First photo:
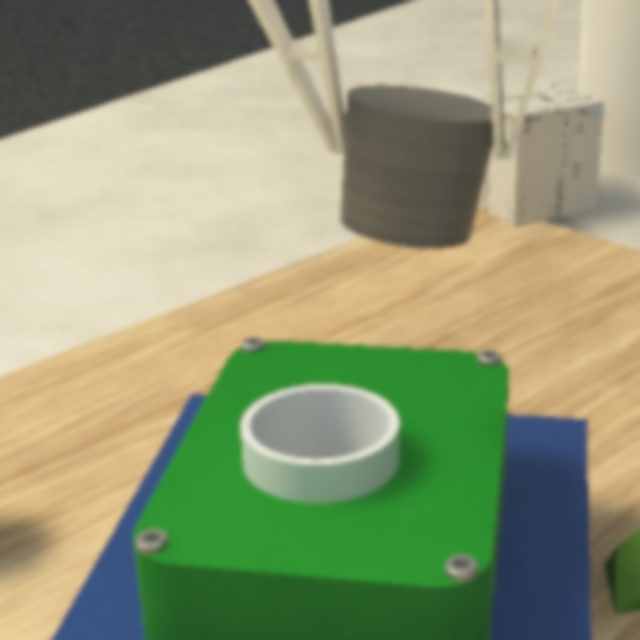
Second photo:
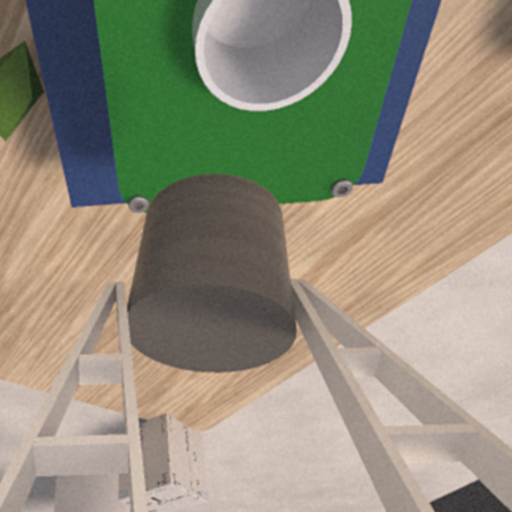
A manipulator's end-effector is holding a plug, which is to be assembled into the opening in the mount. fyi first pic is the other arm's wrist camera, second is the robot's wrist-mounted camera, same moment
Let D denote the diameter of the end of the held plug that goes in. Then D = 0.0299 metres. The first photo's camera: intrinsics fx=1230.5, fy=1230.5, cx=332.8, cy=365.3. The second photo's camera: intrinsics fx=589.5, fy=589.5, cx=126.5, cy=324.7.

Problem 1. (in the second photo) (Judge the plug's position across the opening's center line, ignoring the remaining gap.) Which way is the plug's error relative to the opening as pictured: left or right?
Left

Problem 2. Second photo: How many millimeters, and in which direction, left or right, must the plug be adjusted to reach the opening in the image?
20.1 mm, right

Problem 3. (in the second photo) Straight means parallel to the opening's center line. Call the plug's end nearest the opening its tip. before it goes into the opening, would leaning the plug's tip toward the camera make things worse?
yes

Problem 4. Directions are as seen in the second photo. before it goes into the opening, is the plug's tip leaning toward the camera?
yes

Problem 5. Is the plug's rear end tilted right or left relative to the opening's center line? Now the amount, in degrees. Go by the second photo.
left, 8°

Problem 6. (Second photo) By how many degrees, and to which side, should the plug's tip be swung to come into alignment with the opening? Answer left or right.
8 degrees, left

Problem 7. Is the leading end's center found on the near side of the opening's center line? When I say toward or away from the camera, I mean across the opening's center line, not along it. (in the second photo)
no

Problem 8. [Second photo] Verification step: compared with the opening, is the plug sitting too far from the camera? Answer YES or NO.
YES
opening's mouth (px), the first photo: [319, 422]
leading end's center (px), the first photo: [405, 227]
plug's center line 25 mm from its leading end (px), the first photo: [422, 110]
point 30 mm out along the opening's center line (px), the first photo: [315, 297]
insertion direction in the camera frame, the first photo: [0.02, 0.89, 0.46]
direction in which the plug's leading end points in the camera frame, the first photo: [-0.12, 0.91, 0.40]
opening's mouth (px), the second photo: [272, 42]
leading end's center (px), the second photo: [213, 223]
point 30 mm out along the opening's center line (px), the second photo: [296, 121]
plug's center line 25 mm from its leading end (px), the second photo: [208, 325]
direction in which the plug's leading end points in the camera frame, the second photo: [0.11, -0.85, 0.51]
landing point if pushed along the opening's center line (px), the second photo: [197, 110]
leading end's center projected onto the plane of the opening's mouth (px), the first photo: [404, 393]

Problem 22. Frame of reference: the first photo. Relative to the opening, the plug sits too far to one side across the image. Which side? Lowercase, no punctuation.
right
